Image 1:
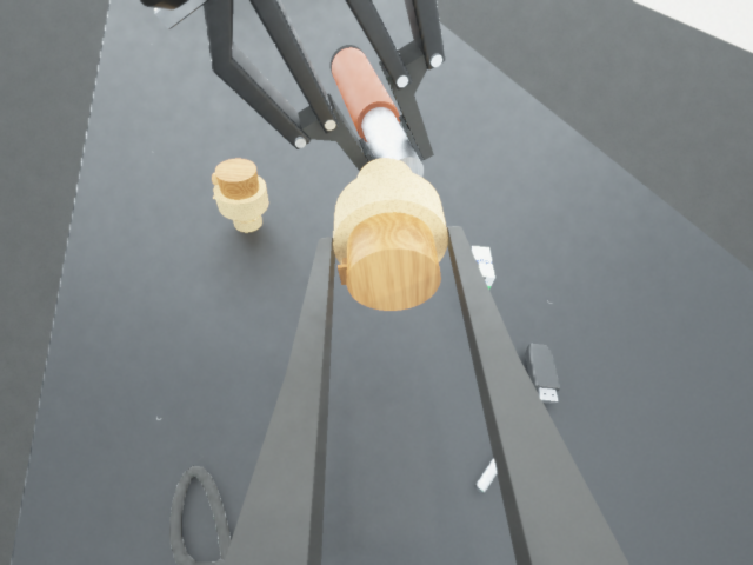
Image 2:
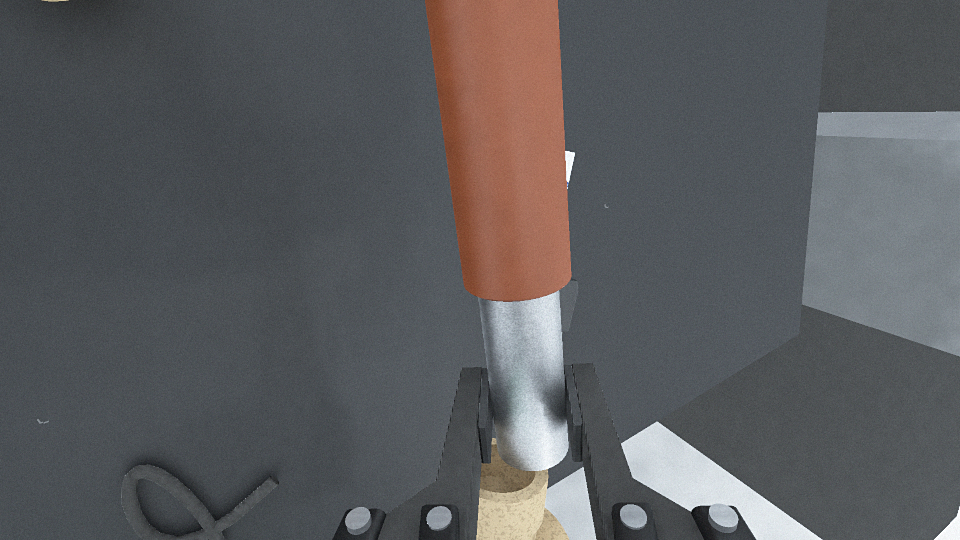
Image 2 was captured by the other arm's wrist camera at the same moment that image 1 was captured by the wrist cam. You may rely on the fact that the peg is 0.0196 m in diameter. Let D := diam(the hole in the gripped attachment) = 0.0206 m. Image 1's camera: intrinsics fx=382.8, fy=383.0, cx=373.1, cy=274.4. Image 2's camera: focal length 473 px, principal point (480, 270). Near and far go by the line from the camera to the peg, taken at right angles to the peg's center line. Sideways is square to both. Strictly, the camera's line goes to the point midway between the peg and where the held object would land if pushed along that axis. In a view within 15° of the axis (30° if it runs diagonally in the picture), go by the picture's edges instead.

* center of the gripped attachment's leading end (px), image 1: (385, 182)
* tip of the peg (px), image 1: (404, 174)
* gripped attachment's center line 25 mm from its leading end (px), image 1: (388, 216)
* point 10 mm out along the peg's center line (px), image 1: (411, 187)
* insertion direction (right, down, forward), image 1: [-0.25, -0.75, 0.61]
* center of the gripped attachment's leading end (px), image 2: (497, 466)
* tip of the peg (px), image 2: (532, 444)
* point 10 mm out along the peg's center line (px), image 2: (535, 472)
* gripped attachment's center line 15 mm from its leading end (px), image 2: (493, 513)
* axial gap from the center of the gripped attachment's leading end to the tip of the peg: 3.2 mm
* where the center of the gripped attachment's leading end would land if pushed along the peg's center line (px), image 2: (496, 457)
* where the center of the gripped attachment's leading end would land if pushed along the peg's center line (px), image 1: (383, 179)
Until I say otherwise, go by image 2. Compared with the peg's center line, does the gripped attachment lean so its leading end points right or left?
right
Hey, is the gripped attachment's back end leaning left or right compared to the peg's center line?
left
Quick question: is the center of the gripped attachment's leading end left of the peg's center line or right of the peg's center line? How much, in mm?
10.1 mm left
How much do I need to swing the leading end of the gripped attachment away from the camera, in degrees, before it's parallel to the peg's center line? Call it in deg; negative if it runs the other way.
-7
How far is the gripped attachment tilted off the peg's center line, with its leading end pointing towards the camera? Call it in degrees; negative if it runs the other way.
-7
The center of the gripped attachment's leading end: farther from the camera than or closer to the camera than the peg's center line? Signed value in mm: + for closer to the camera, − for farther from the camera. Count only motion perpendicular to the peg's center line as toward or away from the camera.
3.6
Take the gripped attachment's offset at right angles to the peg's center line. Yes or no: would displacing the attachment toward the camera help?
No
